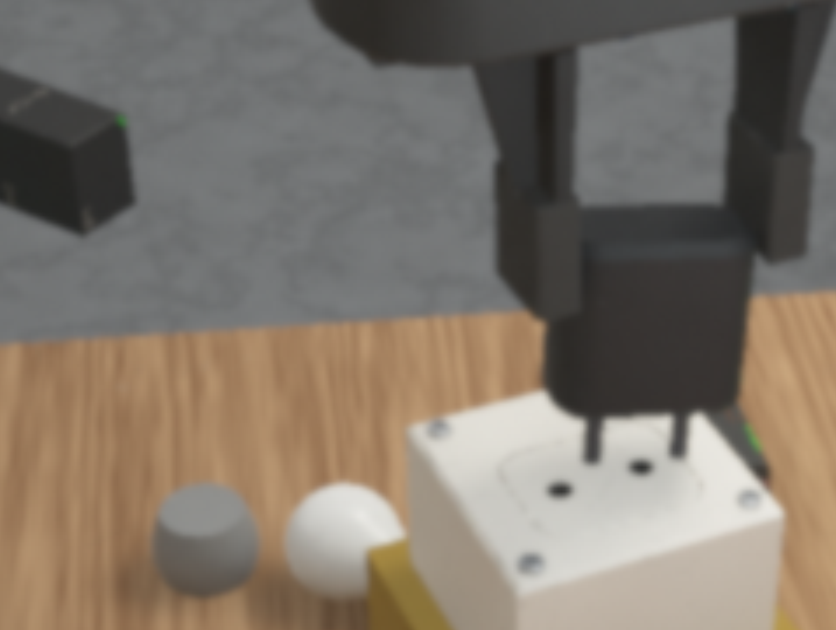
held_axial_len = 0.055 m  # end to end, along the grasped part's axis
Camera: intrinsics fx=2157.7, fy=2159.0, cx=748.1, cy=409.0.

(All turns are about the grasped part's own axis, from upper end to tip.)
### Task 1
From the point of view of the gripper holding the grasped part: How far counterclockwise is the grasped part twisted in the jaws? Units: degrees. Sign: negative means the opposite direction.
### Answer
-13
